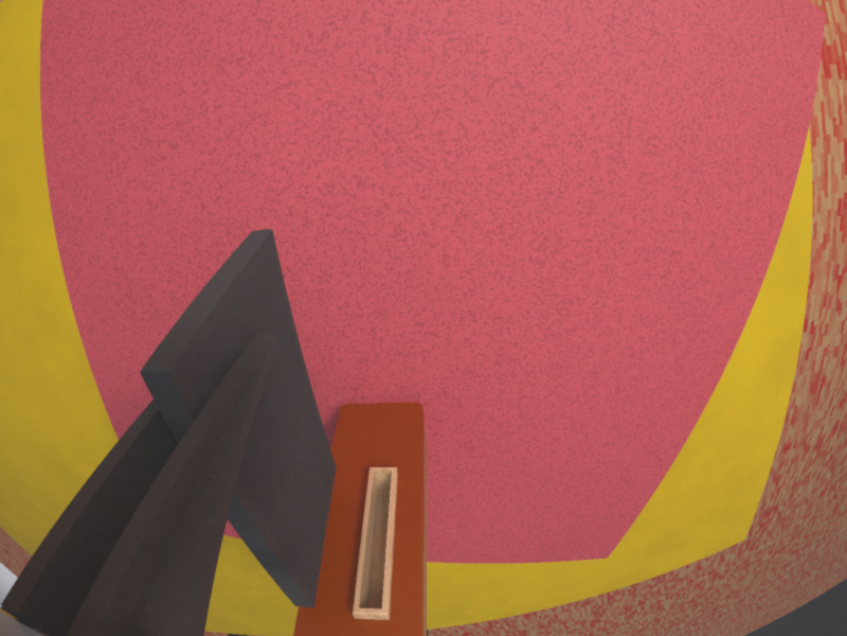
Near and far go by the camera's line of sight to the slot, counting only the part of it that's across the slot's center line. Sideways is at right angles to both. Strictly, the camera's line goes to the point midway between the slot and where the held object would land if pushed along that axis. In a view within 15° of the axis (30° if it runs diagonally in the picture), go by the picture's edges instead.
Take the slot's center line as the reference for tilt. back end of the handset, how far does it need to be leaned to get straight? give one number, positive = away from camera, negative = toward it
+3°

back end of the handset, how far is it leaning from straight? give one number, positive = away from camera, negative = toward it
-3°

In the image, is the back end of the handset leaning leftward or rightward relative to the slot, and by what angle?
Leftward, 2°

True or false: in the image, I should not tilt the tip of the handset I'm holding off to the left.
False

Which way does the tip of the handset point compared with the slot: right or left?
Right

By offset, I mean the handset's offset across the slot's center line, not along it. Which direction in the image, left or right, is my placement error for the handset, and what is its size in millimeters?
Left, 24.1 mm

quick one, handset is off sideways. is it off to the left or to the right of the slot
to the left
